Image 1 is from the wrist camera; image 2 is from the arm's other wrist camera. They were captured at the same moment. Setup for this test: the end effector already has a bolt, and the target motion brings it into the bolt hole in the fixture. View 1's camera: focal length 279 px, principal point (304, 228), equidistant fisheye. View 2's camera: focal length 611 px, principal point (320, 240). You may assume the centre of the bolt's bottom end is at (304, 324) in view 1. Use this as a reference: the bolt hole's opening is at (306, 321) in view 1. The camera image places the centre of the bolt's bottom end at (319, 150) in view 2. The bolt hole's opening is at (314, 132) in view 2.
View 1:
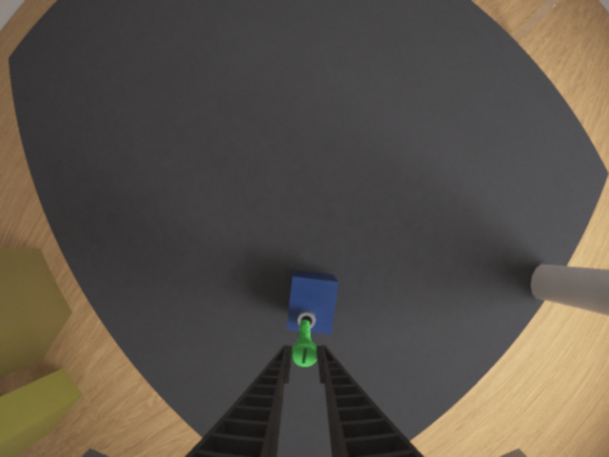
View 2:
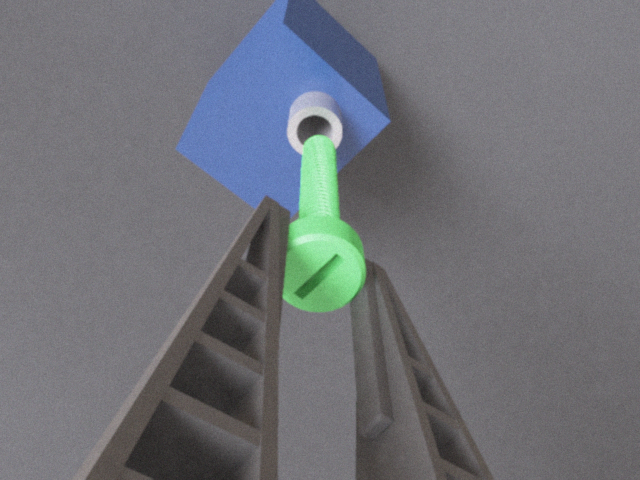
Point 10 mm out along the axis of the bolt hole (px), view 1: (306, 324)
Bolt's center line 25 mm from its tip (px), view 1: (304, 336)
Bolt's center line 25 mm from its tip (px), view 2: (319, 195)
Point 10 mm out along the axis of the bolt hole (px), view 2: (314, 149)
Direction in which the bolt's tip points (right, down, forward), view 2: [0.00, -0.50, 0.87]
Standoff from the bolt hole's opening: 9.2 mm
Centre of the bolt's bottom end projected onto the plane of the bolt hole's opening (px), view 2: (319, 134)
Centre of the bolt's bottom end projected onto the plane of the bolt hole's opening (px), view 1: (304, 321)

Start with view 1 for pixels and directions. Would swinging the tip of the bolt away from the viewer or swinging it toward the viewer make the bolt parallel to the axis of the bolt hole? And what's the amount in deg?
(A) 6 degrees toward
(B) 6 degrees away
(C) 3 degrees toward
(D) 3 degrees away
D

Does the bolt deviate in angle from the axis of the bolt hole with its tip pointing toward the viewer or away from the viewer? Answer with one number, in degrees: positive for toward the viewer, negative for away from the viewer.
3

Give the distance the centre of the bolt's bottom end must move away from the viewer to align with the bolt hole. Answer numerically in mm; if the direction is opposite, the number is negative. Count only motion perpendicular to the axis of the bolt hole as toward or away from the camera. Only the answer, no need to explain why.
-0.3

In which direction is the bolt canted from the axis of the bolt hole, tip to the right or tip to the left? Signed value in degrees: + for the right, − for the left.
-2

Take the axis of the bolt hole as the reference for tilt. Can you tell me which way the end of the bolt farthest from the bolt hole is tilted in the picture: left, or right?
Right

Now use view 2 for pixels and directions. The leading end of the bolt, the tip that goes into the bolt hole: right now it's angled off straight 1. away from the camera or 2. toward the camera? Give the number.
1

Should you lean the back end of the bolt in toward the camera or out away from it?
away
